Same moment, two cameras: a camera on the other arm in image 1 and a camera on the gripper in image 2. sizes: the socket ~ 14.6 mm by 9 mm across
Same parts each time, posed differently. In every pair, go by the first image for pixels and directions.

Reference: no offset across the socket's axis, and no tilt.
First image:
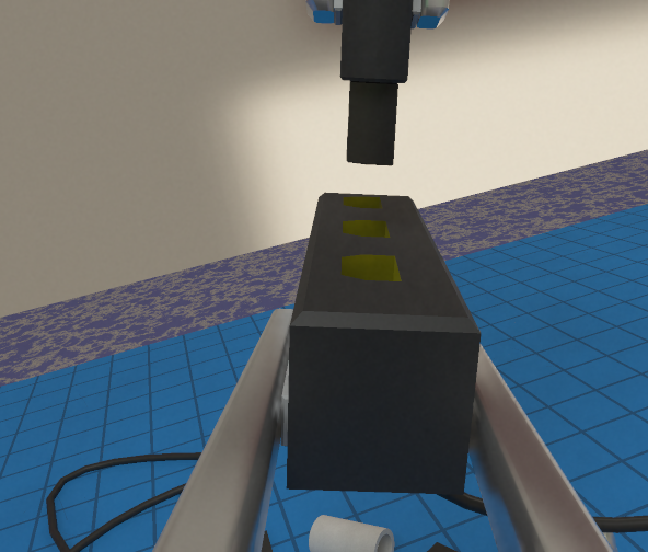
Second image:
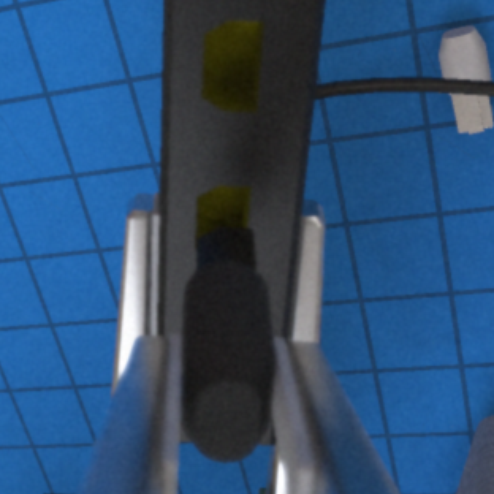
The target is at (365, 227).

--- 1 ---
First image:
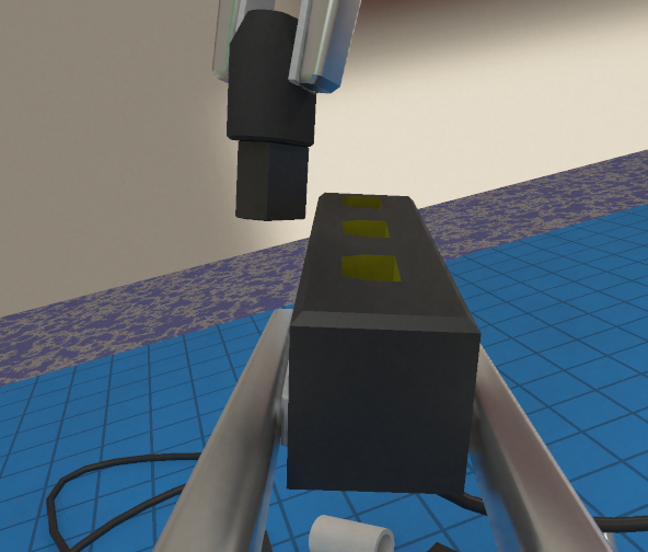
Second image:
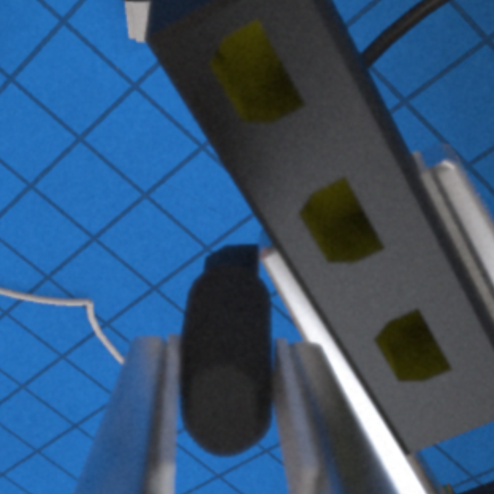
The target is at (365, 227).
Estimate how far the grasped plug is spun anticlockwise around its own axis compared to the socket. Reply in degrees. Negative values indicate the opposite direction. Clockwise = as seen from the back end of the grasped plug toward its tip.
-27
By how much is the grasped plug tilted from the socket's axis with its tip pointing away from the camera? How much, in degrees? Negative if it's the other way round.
-9
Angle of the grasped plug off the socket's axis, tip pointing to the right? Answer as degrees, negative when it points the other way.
-1
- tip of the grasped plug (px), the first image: (268, 218)
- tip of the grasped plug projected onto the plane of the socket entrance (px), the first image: (268, 224)

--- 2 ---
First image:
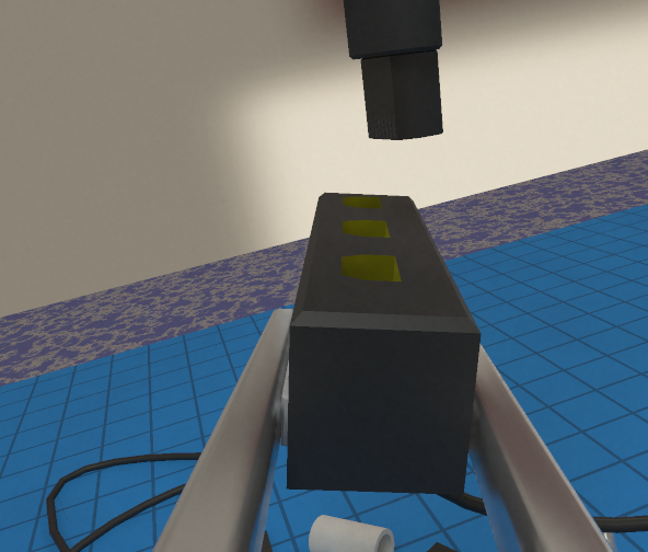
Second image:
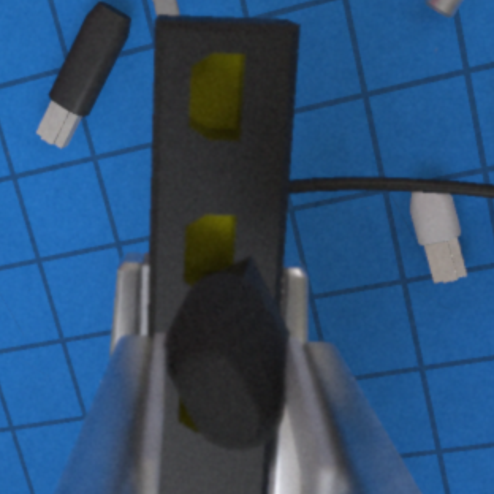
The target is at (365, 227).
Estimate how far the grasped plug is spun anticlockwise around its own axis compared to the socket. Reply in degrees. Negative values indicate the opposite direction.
30
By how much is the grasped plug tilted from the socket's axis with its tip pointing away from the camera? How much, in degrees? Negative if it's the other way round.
1
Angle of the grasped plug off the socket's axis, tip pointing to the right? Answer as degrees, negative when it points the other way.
9
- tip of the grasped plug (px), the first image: (401, 136)
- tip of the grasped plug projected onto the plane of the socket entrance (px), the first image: (395, 232)

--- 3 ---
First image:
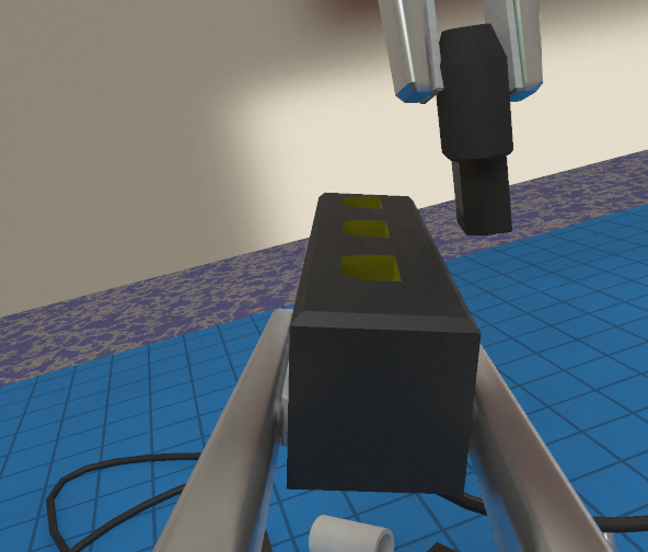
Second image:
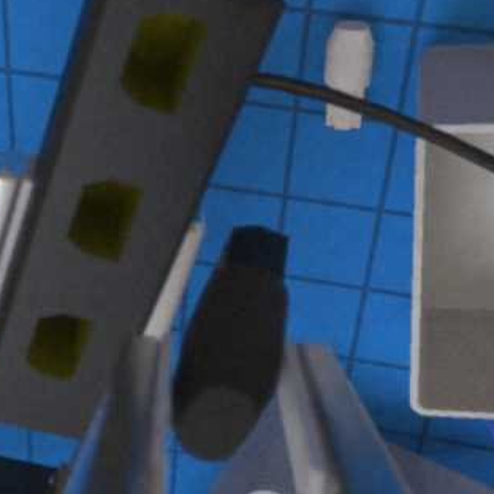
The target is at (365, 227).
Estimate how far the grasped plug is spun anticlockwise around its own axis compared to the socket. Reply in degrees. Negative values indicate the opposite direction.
0
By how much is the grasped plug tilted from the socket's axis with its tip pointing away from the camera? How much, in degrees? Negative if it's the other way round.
2
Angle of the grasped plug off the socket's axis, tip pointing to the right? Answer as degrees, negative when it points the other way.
11
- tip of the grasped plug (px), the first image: (482, 226)
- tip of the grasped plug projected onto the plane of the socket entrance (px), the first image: (482, 232)

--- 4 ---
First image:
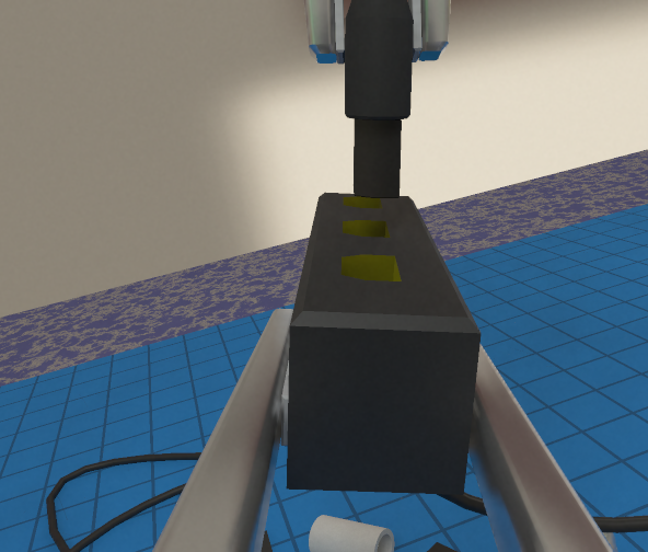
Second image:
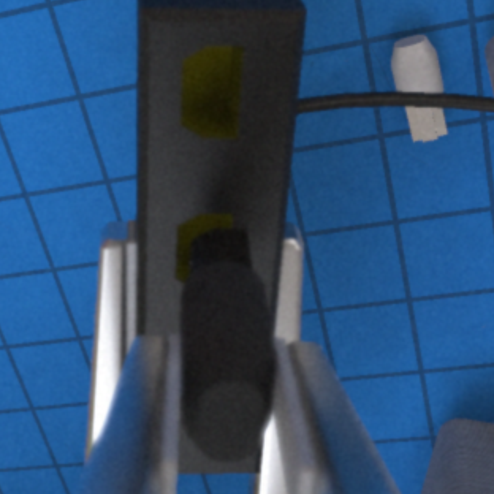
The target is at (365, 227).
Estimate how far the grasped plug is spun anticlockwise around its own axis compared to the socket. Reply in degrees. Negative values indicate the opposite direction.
0
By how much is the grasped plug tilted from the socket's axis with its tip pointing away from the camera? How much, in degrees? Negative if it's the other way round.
0
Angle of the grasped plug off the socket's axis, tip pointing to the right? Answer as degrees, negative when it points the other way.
2
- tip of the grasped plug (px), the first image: (375, 191)
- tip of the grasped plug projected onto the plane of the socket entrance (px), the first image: (373, 226)

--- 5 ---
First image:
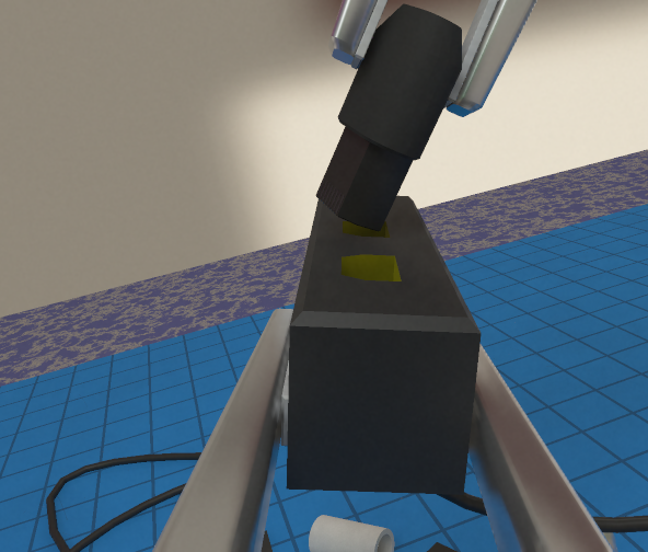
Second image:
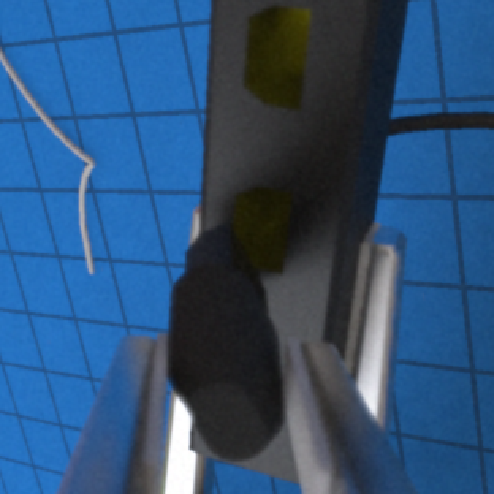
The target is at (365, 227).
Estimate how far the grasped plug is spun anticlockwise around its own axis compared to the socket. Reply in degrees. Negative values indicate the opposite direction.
28
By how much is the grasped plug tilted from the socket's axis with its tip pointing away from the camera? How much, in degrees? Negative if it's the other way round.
1
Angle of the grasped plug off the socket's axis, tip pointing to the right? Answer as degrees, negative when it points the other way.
-21
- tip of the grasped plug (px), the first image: (344, 211)
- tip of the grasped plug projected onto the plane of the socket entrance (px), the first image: (343, 233)
